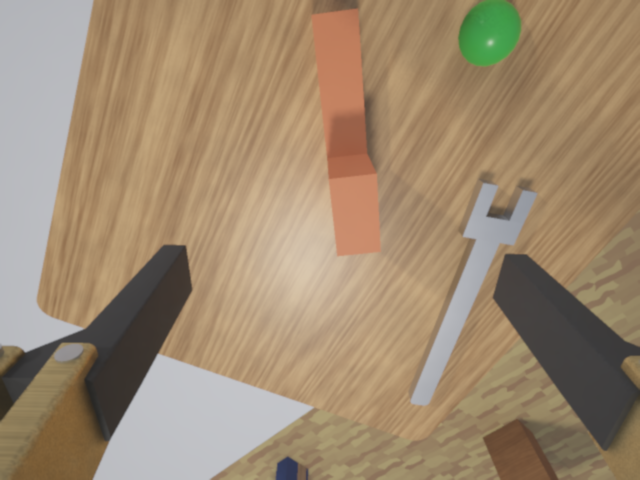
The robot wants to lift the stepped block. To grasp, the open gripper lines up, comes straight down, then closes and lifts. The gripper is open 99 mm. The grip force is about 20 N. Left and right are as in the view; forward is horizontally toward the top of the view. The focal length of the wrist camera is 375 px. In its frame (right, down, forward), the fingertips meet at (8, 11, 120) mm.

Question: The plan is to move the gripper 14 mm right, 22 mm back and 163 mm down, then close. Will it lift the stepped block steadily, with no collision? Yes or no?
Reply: Yes

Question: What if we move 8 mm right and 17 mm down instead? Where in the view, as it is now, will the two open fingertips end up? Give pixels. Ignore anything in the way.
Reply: (227, 244) and (500, 252)

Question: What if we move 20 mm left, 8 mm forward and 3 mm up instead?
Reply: (117, 251) and (444, 259)

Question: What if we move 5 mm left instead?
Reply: (174, 268) and (483, 276)

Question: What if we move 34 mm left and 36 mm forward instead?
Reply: (48, 157) and (405, 168)

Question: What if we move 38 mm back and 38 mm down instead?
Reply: (228, 299) and (445, 304)

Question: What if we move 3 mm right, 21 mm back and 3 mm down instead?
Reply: (210, 316) and (491, 323)

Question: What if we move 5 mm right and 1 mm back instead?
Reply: (207, 272) and (514, 280)
